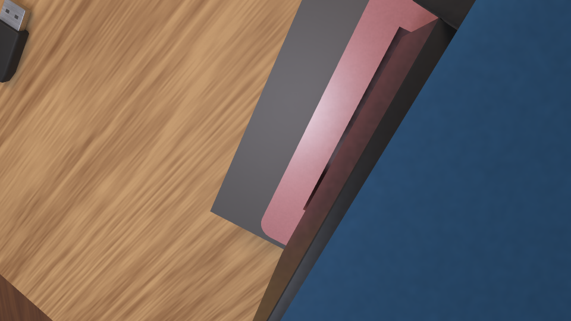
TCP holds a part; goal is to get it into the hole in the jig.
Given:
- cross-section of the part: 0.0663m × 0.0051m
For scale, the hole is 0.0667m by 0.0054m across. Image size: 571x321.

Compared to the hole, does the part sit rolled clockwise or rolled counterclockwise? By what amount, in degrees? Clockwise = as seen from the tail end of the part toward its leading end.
1 degree clockwise
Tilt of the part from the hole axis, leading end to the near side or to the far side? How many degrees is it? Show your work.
If it were straight, the part would be seen about 20° from end-on
It's seen about 12° from end-on
Its tail end leans 20 - 12 = 8° to the near side, so its leading end points to the far side
So: 8 degrees to the far side
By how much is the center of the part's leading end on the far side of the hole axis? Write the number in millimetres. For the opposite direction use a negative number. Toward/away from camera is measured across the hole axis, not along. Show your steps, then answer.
Leading end at [346, 156], hole at [354, 129]
Gap along the axis ≈ 25.5 mm
Pushed straight in, it lands at [354, 129]
Its miss has a component of 0.4 px to the near side
Scale that way ≈ 3.07 px/mm
Offset = 0.4 / 3.07 = 0.1 mm
So: -0.1
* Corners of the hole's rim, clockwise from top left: [399, 26], [416, 34], [317, 216], [302, 209]
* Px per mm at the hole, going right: 3.2
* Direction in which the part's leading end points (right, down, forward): [0.16, -0.20, 0.97]
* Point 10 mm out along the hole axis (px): [351, 139]
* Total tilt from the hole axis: 9 degrees
